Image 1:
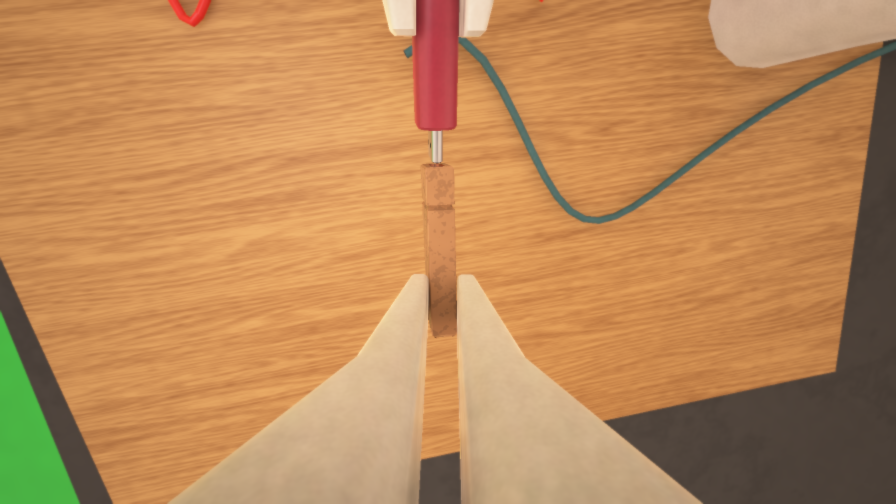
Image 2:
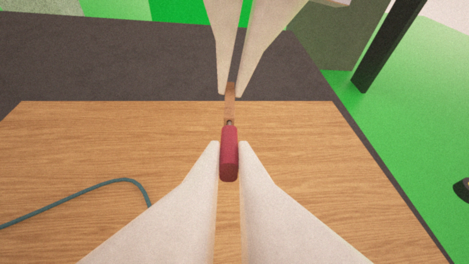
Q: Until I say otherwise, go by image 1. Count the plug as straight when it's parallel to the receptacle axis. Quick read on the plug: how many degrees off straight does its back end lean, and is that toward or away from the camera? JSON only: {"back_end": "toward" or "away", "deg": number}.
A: {"back_end": "toward", "deg": 12}

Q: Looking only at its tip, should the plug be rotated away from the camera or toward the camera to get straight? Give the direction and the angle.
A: Toward the camera, 12°

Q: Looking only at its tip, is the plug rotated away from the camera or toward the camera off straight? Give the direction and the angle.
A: Away from the camera, 12°

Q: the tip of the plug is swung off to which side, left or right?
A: left

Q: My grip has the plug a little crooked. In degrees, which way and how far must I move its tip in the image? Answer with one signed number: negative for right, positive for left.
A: -2°

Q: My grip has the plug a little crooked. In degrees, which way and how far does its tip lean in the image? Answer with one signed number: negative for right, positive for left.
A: 2°
